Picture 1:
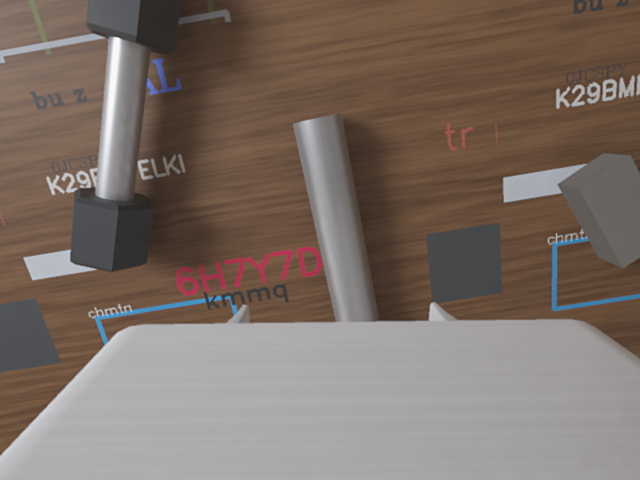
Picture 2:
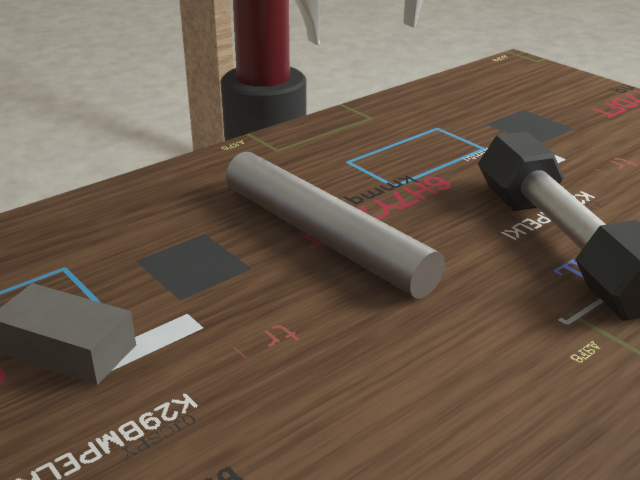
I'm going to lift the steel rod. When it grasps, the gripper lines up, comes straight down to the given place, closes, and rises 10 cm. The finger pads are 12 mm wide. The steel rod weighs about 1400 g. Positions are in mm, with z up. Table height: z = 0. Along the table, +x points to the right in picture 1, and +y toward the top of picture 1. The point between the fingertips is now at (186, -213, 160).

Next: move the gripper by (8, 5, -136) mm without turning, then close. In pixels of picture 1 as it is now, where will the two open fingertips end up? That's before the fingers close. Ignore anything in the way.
(290, 222) and (386, 221)

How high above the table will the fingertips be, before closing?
24 mm

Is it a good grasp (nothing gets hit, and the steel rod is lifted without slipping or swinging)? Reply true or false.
false

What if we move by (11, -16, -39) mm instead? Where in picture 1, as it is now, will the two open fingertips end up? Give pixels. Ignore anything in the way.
(285, 308) and (426, 306)

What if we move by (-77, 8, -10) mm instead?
(61, 288) and (235, 286)

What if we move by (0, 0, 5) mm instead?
(247, 324) and (433, 322)

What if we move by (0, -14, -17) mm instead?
(257, 328) and (415, 326)
